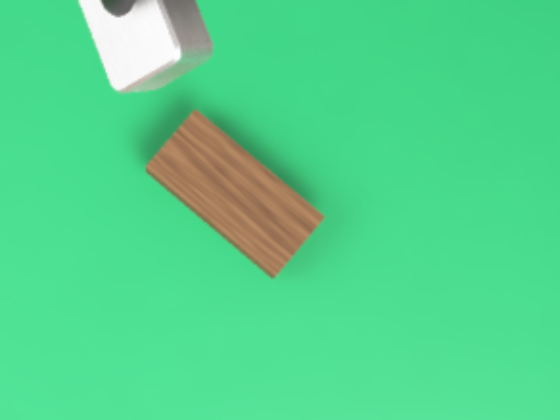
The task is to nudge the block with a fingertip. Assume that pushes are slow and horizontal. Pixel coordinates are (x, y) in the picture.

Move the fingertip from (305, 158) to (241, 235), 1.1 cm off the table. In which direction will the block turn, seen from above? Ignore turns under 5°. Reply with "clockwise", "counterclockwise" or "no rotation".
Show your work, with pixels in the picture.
In the picture, it goes mostly down.
The center of mass is at (233, 194).
The push's line passes right of the center of mass.
Pushing down, right of the center of mass, turns it clockwise.
Answer: clockwise
